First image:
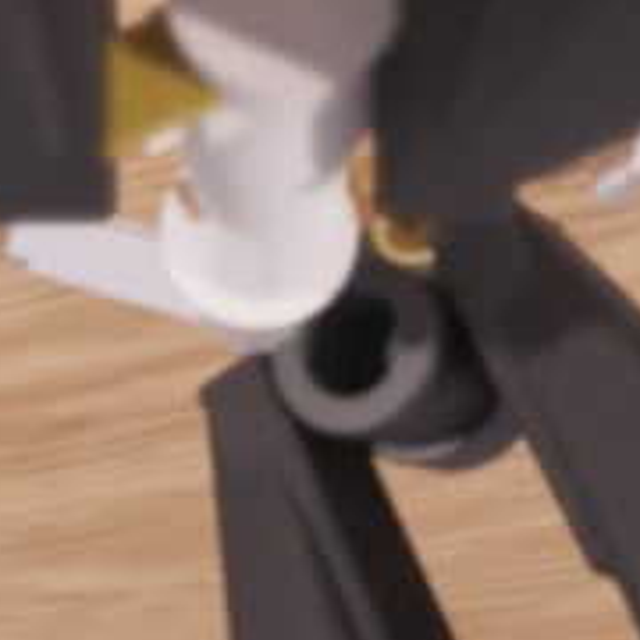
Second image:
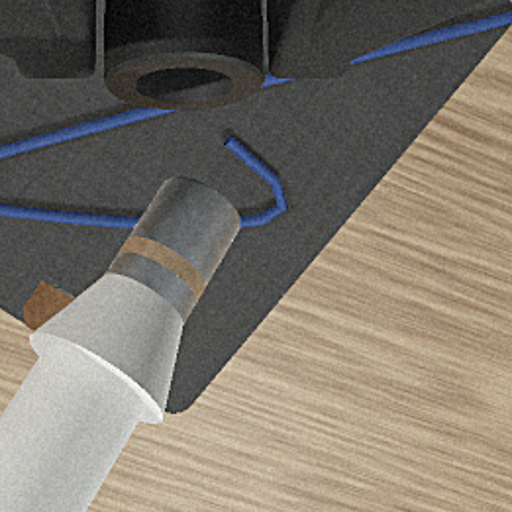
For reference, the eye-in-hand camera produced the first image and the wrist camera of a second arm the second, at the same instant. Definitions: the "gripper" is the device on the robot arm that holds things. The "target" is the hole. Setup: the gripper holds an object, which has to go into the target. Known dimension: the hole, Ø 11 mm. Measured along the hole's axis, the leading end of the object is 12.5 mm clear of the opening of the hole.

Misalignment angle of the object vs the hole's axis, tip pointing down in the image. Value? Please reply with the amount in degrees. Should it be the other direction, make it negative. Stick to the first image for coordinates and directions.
14

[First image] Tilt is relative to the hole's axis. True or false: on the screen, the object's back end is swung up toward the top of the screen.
True

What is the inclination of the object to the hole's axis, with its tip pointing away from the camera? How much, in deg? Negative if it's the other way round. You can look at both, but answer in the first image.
29

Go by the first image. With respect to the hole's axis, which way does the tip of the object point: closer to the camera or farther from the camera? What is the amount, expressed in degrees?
29° farther

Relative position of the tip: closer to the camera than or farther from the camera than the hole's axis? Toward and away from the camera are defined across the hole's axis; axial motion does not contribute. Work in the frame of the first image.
farther
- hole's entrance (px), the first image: (348, 343)
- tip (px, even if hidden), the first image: (250, 301)
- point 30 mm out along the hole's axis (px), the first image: (181, 290)
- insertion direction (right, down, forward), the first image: [0.54, 0.15, 0.83]
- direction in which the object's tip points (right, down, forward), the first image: [0.01, 0.22, 0.97]
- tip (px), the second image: (202, 203)
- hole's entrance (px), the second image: (183, 85)
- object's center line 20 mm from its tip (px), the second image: (109, 355)
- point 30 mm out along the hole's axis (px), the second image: (186, 361)
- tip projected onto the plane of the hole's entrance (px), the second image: (201, 96)
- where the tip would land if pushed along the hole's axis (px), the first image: (316, 322)
